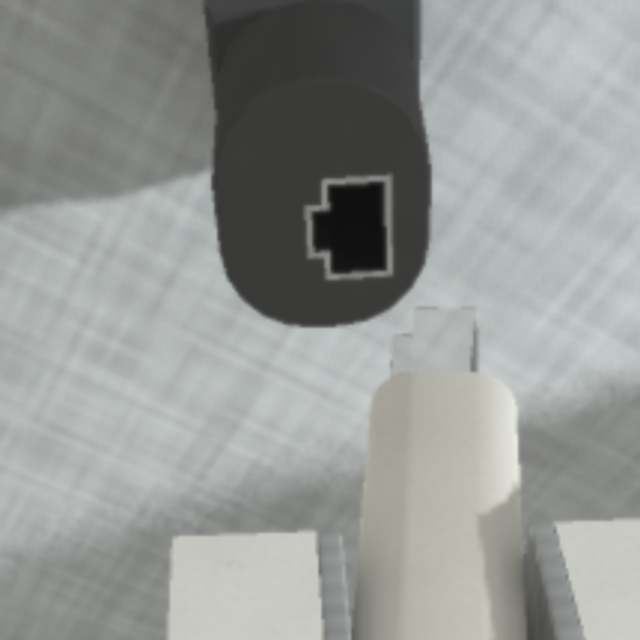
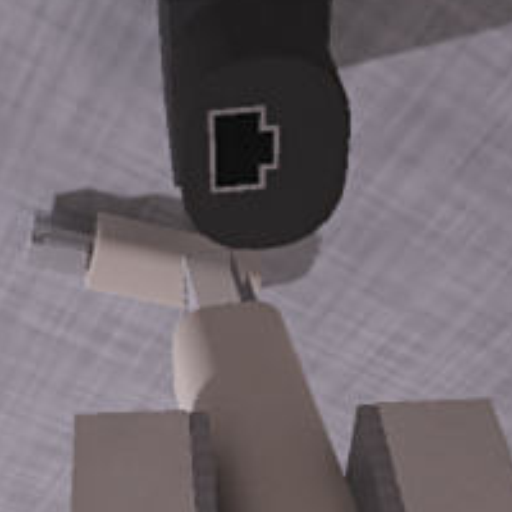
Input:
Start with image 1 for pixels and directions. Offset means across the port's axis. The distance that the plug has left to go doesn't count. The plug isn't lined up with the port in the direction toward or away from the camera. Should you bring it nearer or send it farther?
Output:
Farther
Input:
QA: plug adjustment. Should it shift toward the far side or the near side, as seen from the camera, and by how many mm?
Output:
Far side, 2 mm
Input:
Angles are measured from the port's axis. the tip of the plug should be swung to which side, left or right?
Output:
left
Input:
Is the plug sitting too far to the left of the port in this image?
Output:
No
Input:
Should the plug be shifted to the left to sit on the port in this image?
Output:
Yes
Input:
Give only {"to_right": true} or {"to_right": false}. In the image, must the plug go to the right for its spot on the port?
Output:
{"to_right": false}
